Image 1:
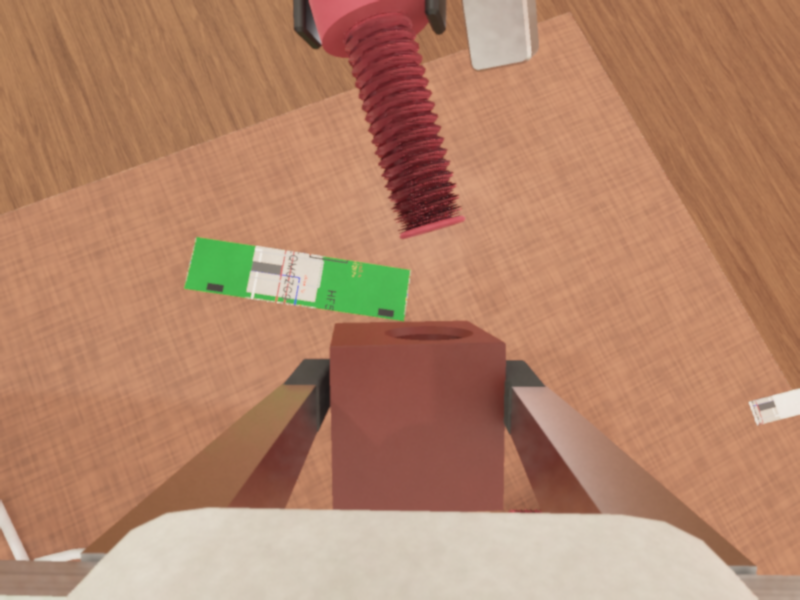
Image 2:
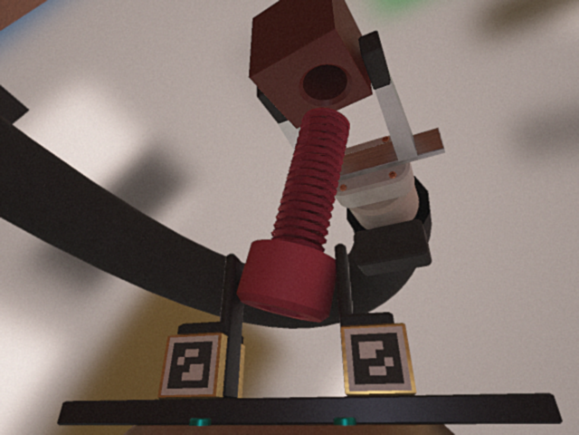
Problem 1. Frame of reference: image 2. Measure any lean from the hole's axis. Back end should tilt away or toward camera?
toward

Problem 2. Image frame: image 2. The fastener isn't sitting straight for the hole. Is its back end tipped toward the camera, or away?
Away

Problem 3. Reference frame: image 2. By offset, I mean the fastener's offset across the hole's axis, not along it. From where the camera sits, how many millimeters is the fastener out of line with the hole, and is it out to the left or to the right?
0.7 mm, to the left

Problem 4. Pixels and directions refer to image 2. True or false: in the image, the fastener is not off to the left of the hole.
False

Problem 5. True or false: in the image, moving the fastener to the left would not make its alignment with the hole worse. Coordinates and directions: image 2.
False

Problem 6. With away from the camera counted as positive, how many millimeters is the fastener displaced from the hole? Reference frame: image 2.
-6.9 mm

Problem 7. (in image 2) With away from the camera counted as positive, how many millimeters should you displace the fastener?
6.9 mm

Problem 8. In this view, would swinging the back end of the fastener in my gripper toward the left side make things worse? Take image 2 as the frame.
Yes

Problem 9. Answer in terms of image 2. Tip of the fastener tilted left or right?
Right

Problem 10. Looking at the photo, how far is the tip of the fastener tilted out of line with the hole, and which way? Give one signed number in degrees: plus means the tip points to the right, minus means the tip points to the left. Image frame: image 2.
15°
